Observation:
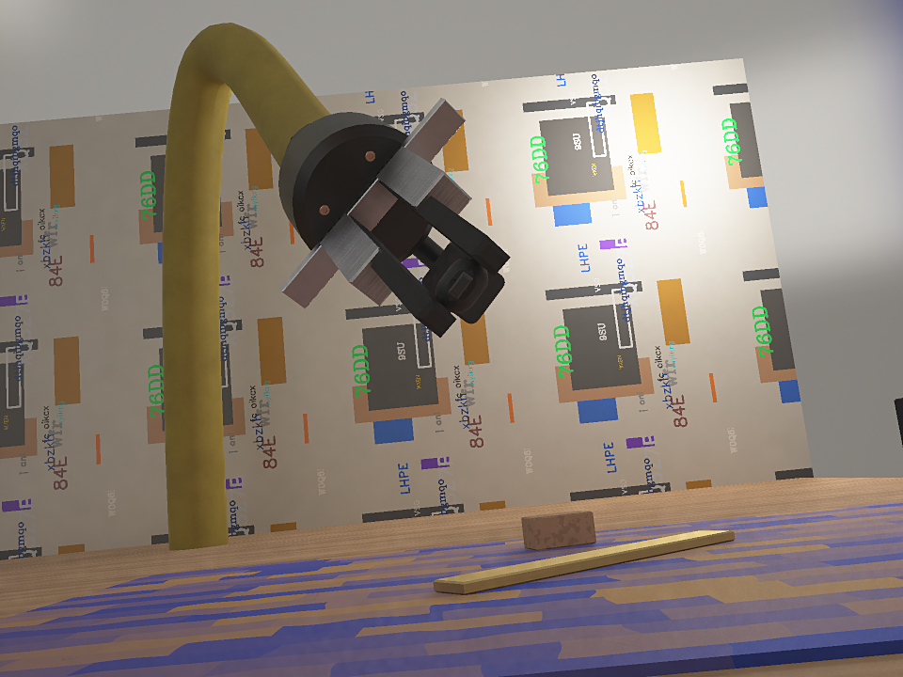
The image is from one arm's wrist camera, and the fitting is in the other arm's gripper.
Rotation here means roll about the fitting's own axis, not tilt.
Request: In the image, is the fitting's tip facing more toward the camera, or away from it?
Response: Toward
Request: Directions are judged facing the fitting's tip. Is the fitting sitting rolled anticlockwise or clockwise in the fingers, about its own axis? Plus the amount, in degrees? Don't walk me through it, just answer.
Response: Anticlockwise, 4°
